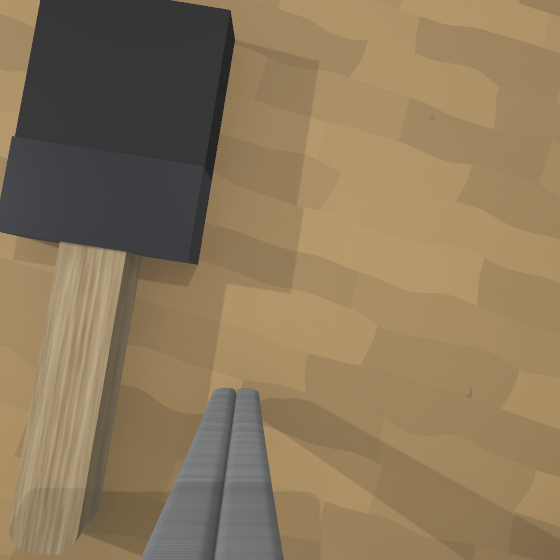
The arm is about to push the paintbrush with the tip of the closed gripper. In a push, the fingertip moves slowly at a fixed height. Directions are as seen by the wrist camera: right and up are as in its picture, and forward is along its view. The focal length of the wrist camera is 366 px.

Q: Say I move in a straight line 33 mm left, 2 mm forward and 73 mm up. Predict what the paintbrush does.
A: It slides, and turns counterclockwise by about 15° (seen from above).

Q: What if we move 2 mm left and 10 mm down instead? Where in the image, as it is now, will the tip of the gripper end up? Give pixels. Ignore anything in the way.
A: (229, 430)
